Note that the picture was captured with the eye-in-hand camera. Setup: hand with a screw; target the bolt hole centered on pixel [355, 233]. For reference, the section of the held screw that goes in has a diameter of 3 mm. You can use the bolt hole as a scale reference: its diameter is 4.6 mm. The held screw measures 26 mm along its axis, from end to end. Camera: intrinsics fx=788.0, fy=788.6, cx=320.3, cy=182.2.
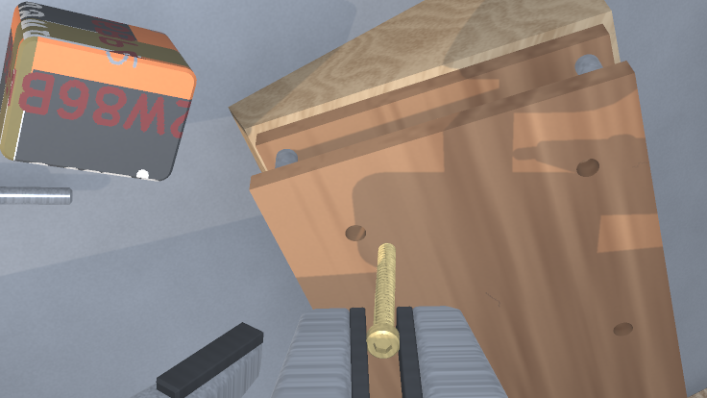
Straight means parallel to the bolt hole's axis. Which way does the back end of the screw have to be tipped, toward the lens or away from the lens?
Away from the lens
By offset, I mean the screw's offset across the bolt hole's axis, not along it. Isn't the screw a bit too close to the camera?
Yes
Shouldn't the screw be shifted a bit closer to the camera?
No
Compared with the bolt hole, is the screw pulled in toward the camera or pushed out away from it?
Pulled in
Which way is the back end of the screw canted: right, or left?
It's canted left.
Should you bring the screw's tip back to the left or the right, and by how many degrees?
The left, 4°
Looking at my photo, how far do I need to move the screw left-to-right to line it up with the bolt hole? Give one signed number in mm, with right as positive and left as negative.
-6 mm
